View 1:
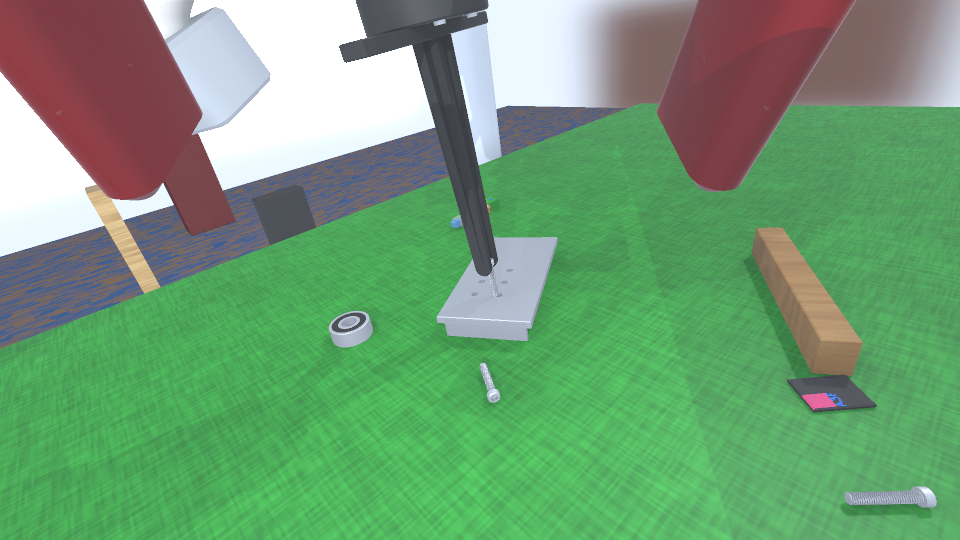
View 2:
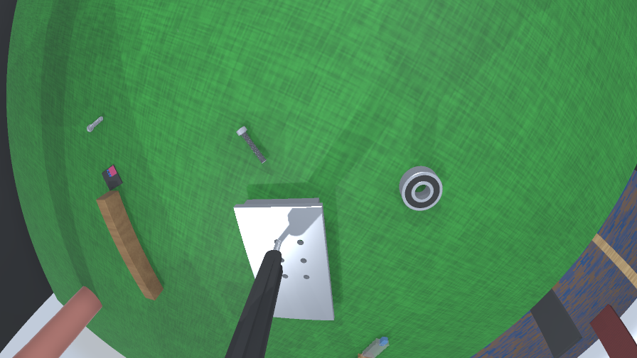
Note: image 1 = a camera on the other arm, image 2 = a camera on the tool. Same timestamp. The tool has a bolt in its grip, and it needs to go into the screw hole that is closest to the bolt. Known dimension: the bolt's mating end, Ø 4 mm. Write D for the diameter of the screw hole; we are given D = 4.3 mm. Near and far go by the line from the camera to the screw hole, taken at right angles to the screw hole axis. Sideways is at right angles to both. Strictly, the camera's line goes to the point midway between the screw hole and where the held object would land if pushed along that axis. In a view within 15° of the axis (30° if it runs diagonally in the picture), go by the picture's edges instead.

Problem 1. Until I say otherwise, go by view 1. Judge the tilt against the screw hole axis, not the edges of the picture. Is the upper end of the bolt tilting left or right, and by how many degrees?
Left, 5 degrees

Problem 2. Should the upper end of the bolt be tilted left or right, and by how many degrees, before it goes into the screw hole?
Right, 5 degrees

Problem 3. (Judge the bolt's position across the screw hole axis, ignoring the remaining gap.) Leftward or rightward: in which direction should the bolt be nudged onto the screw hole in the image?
Rightward

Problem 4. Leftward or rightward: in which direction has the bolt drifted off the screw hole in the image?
Leftward
